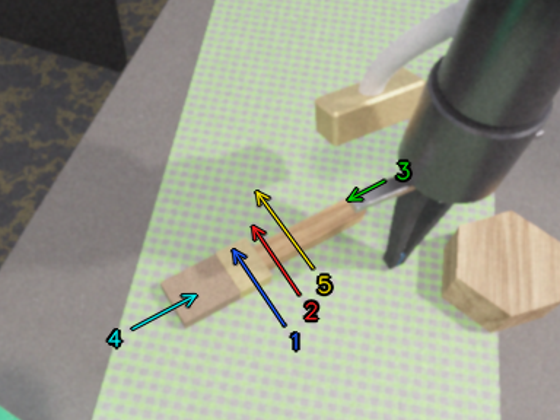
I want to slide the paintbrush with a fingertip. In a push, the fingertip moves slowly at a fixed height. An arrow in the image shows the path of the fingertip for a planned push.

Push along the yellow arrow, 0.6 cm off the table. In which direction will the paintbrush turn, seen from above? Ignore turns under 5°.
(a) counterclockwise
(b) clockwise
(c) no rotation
a
